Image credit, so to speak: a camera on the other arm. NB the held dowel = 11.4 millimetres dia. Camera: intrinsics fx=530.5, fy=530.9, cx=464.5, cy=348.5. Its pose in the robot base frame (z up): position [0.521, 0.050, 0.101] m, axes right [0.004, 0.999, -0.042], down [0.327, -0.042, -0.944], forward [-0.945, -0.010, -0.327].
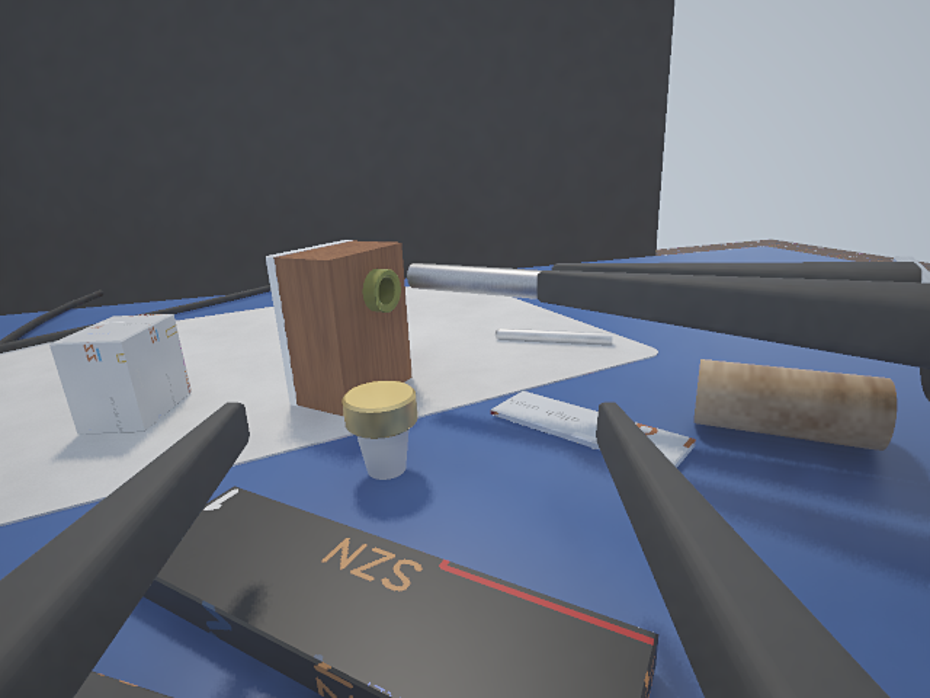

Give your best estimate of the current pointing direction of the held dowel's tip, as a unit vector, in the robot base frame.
[-0.49, -0.87, 0.00]
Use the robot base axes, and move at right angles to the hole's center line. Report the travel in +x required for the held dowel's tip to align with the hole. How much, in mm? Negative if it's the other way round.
9.9
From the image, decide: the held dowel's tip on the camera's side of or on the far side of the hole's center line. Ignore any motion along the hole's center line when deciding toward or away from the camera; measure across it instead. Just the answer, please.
far side
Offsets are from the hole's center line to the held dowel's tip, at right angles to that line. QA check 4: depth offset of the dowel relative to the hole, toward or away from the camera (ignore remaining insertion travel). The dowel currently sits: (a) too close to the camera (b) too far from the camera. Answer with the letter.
b
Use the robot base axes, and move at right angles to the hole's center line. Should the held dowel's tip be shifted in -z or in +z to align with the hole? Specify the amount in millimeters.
-z, 5.0 mm
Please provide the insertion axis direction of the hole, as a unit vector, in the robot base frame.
[-0.49, -0.87, 0.00]
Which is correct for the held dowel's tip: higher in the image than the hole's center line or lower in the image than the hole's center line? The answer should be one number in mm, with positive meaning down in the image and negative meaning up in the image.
-7.6
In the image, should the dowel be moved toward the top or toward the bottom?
Bottom
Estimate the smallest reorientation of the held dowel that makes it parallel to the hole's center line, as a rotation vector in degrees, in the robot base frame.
[0, 0, 0]
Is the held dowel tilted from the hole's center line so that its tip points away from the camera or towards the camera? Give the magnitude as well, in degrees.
0°
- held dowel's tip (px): (414, 275)
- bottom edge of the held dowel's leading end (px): (413, 288)
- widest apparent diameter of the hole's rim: 28 px
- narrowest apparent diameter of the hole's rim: 17 px
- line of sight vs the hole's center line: 53°
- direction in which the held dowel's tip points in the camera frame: [-0.87, -0.12, 0.47]
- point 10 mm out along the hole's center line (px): (407, 292)
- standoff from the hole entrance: 6.4 mm
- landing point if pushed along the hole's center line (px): (402, 275)
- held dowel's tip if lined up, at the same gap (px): (400, 292)
